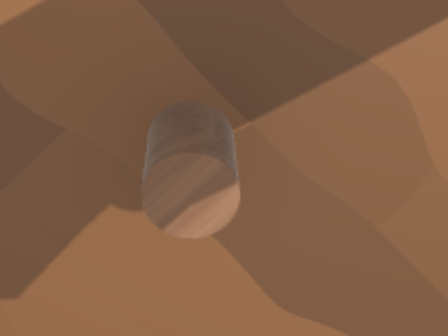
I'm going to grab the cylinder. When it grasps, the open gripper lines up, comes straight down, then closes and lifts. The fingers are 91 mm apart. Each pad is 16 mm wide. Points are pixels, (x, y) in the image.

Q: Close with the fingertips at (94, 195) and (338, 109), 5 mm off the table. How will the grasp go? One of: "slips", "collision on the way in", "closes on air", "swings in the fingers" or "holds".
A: holds
